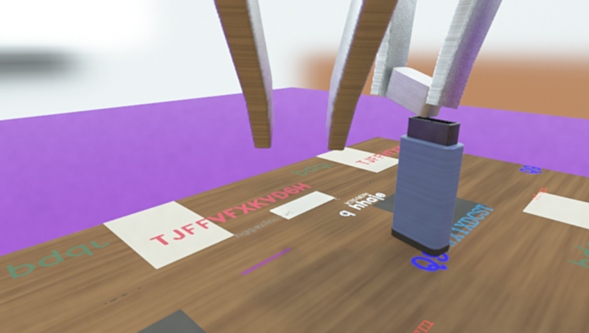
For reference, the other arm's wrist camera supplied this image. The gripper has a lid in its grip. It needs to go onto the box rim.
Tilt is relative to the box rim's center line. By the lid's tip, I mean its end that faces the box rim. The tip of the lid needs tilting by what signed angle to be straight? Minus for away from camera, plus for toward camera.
+10°
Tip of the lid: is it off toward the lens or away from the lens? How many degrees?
Away from the lens, 10°
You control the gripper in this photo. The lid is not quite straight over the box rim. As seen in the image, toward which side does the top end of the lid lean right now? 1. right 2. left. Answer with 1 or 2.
1
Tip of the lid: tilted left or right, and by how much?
Left by 12°
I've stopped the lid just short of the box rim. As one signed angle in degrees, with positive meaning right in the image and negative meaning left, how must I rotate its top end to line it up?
-12°
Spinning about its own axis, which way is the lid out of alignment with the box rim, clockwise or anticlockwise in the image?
It's out clockwise.
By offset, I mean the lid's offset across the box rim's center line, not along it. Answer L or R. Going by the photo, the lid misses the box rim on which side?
L
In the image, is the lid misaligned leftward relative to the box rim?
Yes
